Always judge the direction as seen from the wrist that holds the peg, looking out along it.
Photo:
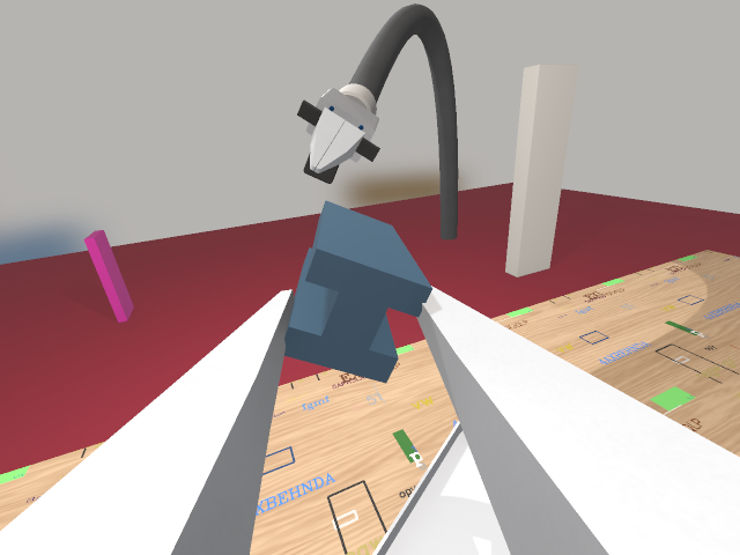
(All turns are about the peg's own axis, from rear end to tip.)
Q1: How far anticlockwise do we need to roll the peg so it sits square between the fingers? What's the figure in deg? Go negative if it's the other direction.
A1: +26
